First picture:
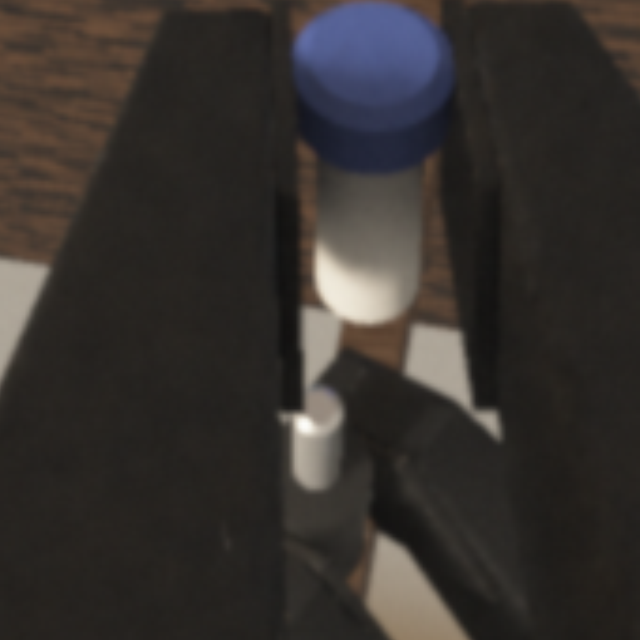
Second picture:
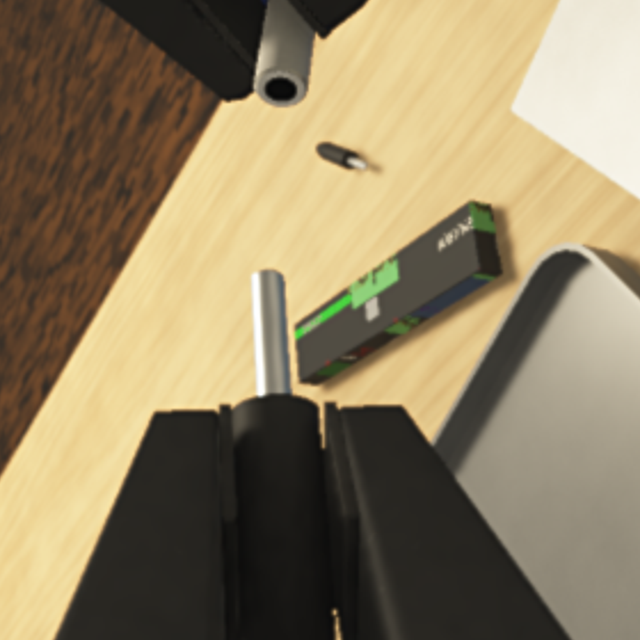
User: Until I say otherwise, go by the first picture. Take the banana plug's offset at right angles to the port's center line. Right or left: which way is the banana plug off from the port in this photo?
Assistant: It's off to the left.
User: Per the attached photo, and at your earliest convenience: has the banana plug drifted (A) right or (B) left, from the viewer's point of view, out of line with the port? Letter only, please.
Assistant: B
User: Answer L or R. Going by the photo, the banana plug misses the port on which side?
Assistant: L
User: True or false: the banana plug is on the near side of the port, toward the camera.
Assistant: False
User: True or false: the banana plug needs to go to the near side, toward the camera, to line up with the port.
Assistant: True
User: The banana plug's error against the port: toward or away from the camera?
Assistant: Away
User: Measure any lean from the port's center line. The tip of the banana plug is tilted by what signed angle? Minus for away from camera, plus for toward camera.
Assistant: +11.9°
